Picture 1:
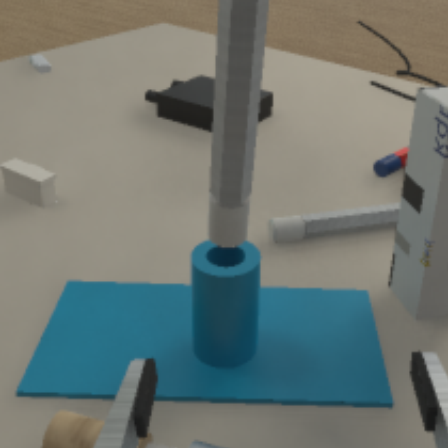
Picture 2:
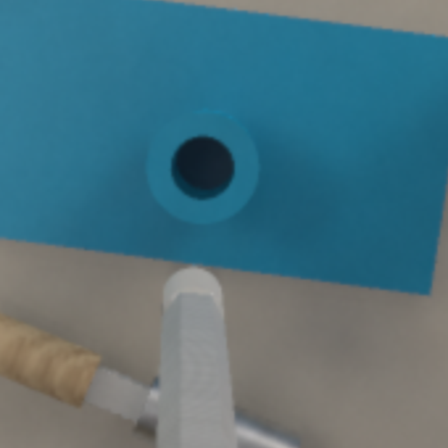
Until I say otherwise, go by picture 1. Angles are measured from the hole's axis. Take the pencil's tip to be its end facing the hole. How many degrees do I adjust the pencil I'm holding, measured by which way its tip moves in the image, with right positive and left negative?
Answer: 3°
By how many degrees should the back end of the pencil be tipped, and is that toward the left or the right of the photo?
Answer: 3°, toward the left.
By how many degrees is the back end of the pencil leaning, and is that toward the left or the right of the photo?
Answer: 3°, toward the right.
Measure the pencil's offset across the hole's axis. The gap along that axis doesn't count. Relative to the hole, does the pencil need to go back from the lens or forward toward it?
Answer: Back from the lens, 21.4 mm.
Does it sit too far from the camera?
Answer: No.
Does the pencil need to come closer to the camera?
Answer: No.
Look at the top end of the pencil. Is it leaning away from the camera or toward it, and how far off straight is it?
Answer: Toward the camera, 8 degrees
